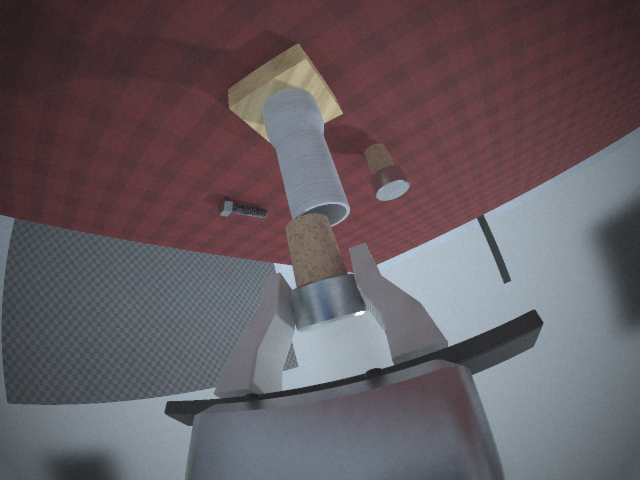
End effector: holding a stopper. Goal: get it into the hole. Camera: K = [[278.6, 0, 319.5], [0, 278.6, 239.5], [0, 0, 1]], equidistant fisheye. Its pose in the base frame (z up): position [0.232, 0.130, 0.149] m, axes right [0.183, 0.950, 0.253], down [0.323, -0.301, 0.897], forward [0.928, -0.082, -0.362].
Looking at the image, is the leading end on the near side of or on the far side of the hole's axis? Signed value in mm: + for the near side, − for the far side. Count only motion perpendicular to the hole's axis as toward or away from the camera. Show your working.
Leading end at [306, 224], hole at [322, 217]
Gap along the axis ≈ 0.3 mm
Pushed straight in, it lands at [306, 223]
Its miss has a component of 1.6 px to the far side
Scale that way ≈ 0.94 px/mm
Offset = 1.6 / 0.94 = 1.7 mm
=> -1.7

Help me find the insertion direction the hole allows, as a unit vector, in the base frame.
[0.00, 0.00, -1.00]

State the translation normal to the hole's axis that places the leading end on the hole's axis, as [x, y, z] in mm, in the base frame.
[-1.0, 7.6, 0.0]

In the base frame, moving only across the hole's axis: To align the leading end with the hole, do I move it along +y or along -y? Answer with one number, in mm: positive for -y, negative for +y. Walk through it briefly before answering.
Move right ≈ 7.5 mm, along [0.09, 1.00, 0.00]
Move to the far side ≈ -1.7 mm, along [1.00, -0.09, 0.00]
y: 7.5 × 1.0 + -1.7 × -0.09 = 7.7 mm
=> -7.7

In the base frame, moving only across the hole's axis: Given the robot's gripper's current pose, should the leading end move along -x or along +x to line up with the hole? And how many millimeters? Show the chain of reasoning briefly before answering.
Move right ≈ 7.5 mm, along [0.09, 1.00, 0.00]
Move to the far side ≈ -1.7 mm, along [1.00, -0.09, 0.00]
x: 7.5 × 0.09 + -1.7 × 1.0 = -1.0 mm
=> 1.0 mm -x

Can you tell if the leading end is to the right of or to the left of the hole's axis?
Left

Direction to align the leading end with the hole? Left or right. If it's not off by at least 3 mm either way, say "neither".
Right
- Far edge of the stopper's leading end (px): [309, 232]
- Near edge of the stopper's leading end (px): [303, 215]
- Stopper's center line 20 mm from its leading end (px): [318, 265]
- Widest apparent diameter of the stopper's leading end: 44 px
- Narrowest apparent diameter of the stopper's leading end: 18 px
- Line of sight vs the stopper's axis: 66 degrees
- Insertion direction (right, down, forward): [-0.25, -0.90, 0.36]
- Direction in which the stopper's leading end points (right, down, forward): [-0.26, -0.90, 0.35]
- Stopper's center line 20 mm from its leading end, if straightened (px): [317, 265]
